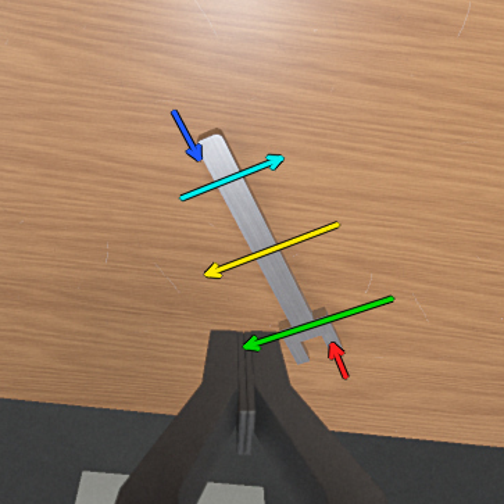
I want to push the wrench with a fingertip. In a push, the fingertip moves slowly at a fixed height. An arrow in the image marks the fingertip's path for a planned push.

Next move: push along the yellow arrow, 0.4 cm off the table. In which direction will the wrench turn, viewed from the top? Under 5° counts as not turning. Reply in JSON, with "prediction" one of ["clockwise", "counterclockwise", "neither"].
{"prediction": "counterclockwise"}
